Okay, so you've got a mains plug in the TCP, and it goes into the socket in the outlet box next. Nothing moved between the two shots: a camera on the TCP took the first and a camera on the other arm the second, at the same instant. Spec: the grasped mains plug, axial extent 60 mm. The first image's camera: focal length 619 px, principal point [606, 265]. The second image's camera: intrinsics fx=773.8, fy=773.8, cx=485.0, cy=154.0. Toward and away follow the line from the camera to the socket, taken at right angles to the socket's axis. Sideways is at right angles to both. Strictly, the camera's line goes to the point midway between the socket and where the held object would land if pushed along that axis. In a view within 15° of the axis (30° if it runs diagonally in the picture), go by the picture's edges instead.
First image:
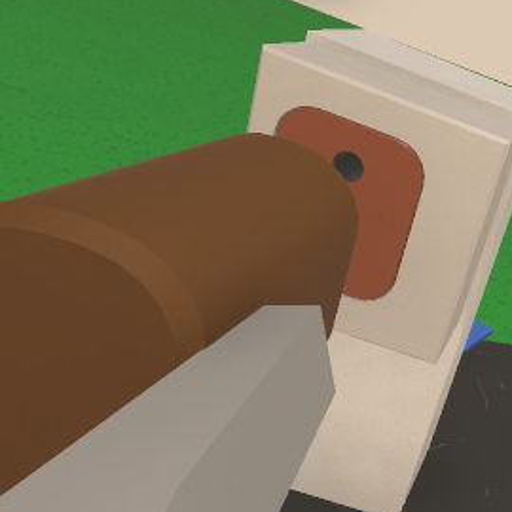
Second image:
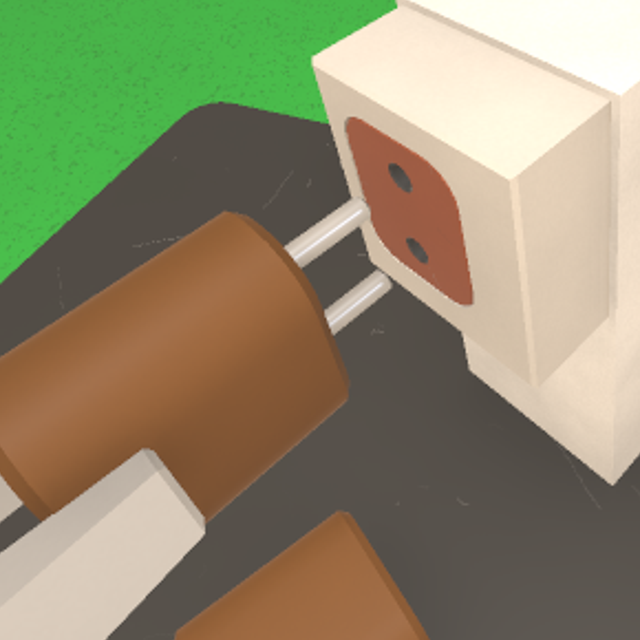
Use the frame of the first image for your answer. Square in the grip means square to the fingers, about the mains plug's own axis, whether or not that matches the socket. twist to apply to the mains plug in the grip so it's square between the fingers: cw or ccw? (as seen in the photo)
ccw
